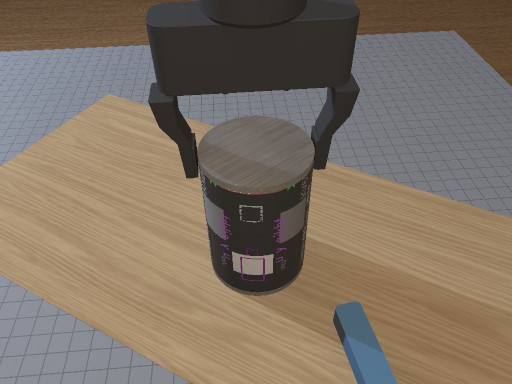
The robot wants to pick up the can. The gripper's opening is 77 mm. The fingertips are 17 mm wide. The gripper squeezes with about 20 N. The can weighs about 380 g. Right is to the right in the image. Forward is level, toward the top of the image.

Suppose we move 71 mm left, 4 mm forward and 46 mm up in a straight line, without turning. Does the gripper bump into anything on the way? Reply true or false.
true
